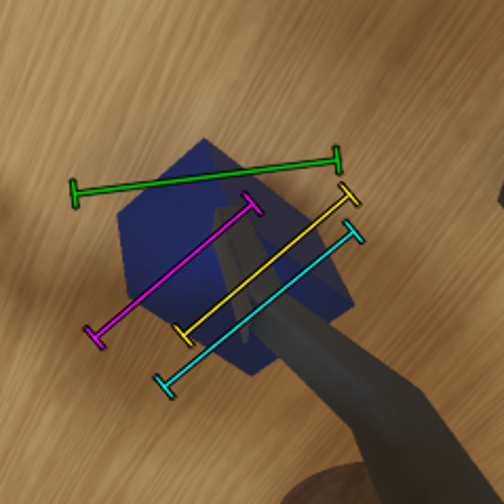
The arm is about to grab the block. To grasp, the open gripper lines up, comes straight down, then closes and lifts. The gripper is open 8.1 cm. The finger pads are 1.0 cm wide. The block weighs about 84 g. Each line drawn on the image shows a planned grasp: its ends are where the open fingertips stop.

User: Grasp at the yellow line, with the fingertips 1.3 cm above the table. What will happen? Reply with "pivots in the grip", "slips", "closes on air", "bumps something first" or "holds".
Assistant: holds
